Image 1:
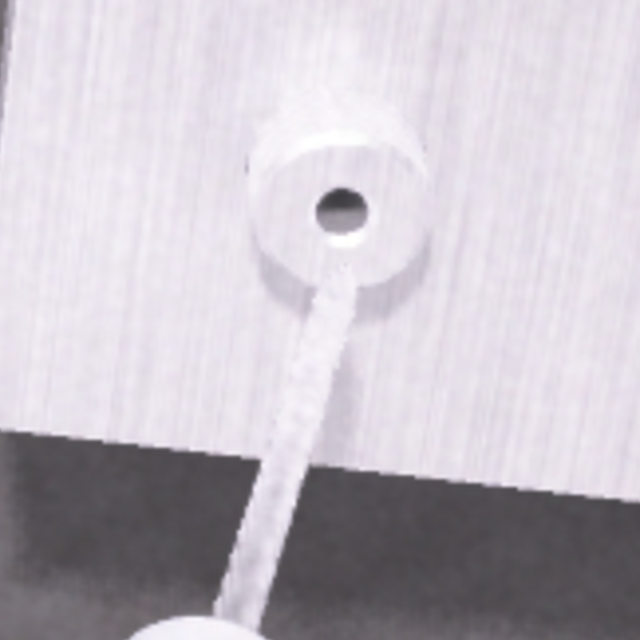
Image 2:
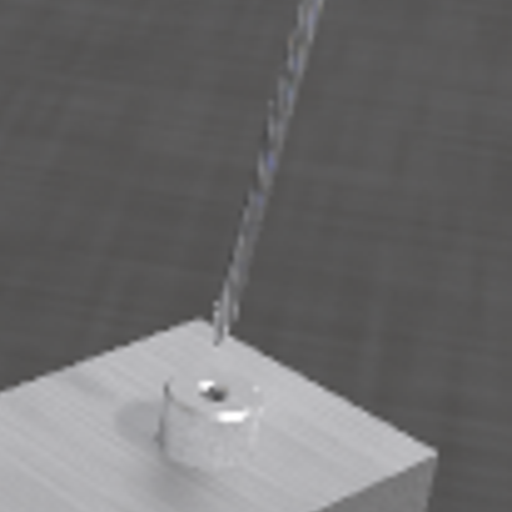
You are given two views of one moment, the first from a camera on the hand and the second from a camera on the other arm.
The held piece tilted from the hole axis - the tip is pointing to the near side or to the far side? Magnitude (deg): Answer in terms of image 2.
Near side, 9°
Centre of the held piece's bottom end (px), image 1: [346, 265]
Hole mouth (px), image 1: [342, 215]
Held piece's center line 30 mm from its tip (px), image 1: [232, 629]
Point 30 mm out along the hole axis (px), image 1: [386, 576]
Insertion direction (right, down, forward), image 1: [0.08, -0.37, 0.92]
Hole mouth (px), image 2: [213, 391]
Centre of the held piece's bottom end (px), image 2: [215, 347]
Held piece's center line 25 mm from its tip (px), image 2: [298, 49]
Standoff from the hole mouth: 4.0 mm
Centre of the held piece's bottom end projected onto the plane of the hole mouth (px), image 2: [209, 389]
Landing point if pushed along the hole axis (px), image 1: [342, 224]

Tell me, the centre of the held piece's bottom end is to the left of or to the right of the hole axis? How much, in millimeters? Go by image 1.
Left, 0.1 mm
